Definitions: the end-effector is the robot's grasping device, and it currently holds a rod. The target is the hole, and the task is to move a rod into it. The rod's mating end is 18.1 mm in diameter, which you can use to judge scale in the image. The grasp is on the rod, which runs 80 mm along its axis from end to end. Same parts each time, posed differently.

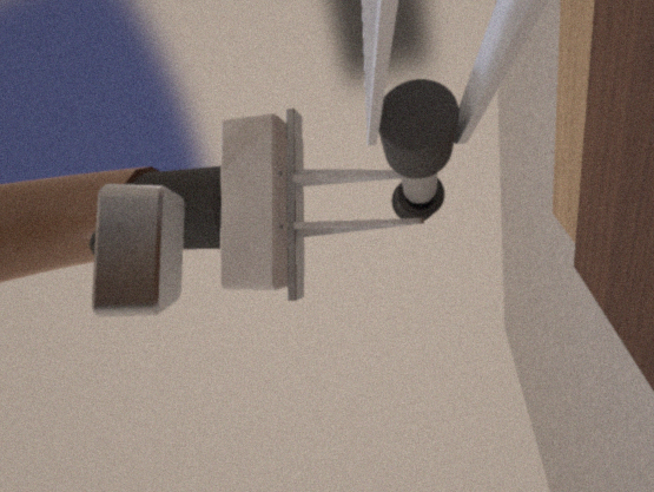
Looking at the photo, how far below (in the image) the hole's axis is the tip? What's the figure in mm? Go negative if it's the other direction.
-2.4

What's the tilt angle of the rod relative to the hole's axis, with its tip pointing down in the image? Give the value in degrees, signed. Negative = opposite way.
+9.6
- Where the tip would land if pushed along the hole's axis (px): (417, 189)

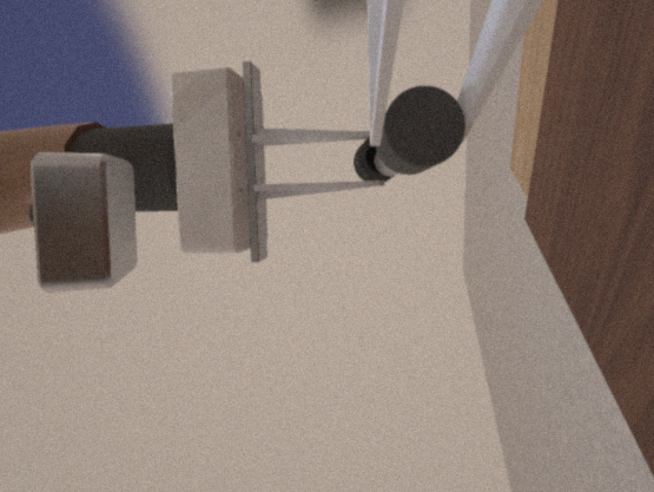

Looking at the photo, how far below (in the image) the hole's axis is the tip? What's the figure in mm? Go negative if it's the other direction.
+2.5

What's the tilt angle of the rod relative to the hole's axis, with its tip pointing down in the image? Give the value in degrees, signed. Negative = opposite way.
+2.9
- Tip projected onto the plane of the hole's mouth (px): (389, 161)

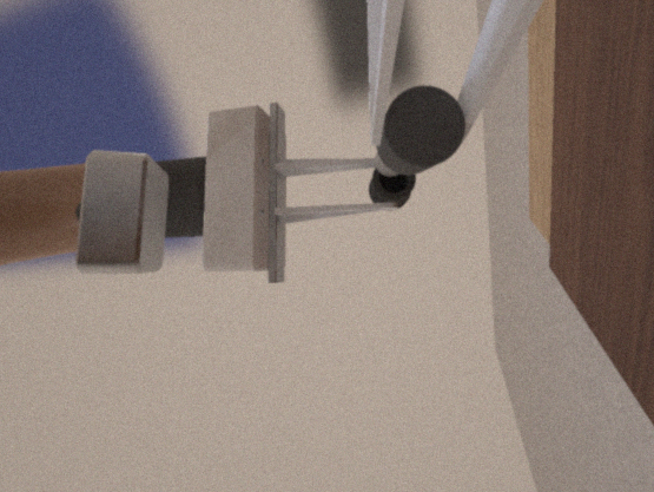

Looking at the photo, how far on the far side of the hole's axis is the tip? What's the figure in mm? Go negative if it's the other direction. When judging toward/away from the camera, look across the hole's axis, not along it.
+4.5

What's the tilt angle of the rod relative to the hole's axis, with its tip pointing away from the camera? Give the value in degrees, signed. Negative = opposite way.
+7.3
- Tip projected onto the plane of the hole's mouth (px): (388, 169)

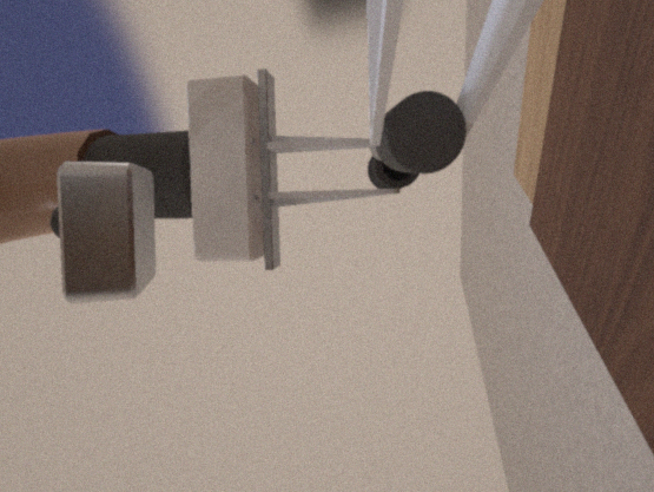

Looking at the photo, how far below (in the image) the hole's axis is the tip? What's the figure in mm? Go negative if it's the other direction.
-10.7

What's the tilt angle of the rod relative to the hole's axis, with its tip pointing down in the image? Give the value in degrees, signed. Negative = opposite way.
-5.9
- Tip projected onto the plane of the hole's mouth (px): (384, 146)
